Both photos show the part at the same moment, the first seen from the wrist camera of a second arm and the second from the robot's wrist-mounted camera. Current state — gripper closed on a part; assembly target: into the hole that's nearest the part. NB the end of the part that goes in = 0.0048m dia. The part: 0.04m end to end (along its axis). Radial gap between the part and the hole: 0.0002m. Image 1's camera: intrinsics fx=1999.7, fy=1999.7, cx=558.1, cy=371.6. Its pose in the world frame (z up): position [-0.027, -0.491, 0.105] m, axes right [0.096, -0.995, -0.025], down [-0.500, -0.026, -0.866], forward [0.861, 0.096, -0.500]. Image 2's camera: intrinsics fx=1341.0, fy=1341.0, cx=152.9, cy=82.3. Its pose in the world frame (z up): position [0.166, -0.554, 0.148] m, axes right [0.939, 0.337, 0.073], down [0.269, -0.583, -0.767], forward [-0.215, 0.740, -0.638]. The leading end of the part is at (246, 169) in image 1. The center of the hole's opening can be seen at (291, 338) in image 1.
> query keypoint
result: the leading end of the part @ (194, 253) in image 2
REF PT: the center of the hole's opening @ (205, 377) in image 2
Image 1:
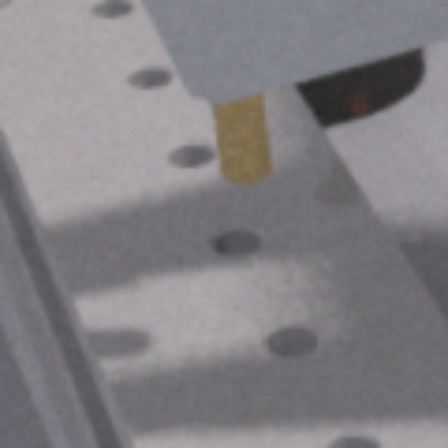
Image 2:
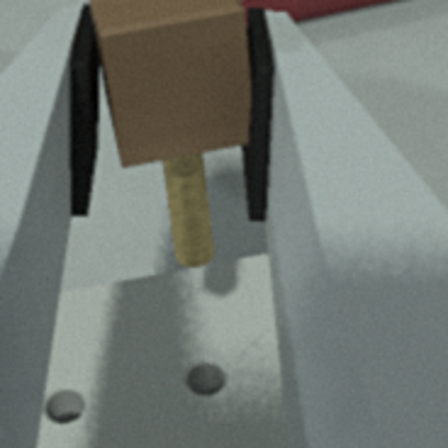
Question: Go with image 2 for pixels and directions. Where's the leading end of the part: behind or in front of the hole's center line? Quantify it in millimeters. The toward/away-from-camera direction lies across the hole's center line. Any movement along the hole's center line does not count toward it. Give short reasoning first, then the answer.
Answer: Image 2: leading end at (194, 253), hole at (205, 377)
Image 1: leading end at (246, 169), hole at (291, 338)
Let g be the gap along the axis, d the offset away from image 2's camera, and s the offset to the right in image 2
s ≈ 0.1 mm
In image 2 it looks 14.8 mm out along the axis: 0.59 g + 0.81 d = 14.8
In image 1 it looks 16.0 mm out along the axis: 0.8 g - 0.1 d + 0.6 s = 16.0
Solving: g = 20.4 mm, d = 3.4 mm
Answer: Behind, 3.4 mm
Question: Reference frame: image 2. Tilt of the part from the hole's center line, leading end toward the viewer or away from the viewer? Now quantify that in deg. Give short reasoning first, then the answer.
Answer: If it were straight, the part would be seen about 42° from end-on
It's seen about 45° from end-on
Its tail end leans 45 - 42 = 3° away from the viewer, so its leading end points toward the viewer
Answer: Toward, 3°
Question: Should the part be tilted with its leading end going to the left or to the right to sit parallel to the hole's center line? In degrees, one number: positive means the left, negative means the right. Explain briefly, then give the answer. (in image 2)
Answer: Leading end at (194, 253)
30 mm back along its center line: (169, 56)
If it were straight, that would be at (177, 65)
The difference has a component of 6.7 px to the left
At about 9.36 px/mm, that's 6.7 / 9.36 = 0.7 mm
Its tail end leans asin(0.7 / 30) = 1° that way, so its leading end points to the right
Answer: 1
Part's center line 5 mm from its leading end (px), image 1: (241, 124)
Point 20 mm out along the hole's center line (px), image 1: (281, 169)
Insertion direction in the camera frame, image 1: [-0.04, 0.78, 0.62]
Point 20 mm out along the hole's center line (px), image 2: (196, 276)
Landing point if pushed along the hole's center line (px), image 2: (204, 357)
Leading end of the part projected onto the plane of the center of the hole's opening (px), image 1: (258, 342)
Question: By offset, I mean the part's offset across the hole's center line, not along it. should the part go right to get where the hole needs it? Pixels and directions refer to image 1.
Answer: yes
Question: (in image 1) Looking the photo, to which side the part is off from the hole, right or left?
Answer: Left
